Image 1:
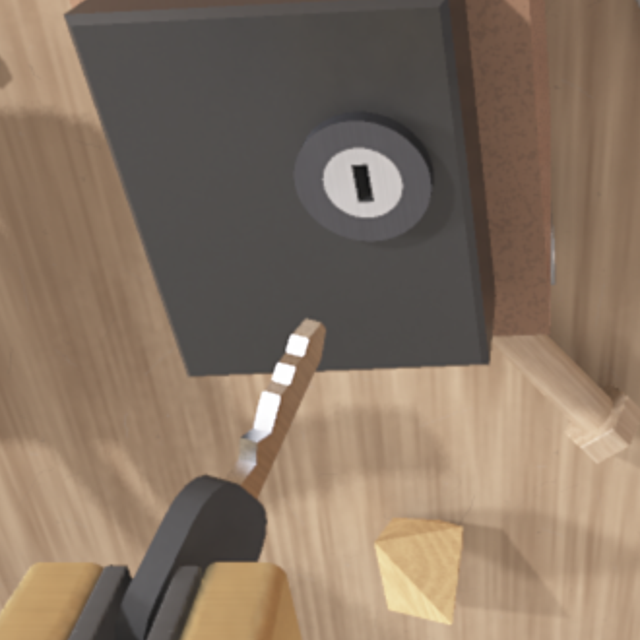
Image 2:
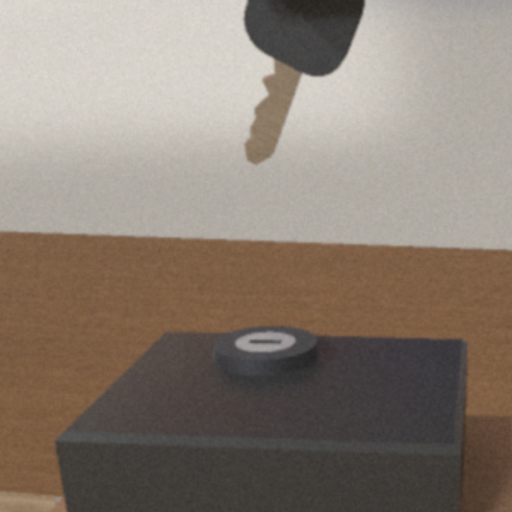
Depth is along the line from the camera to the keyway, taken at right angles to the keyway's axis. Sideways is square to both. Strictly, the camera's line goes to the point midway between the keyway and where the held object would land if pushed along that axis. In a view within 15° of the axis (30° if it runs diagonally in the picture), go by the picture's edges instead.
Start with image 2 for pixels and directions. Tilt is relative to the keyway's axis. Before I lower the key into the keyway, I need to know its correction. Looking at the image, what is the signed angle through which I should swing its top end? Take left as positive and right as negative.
19.5°
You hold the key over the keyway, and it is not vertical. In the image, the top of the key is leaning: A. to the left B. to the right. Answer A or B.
B
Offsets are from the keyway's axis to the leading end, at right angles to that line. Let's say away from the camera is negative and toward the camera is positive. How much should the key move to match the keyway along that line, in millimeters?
+0.8 mm
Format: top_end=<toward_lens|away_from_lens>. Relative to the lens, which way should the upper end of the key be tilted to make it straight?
top_end=away_from_lens
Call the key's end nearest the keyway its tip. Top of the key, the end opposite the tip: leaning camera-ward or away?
Camera-ward
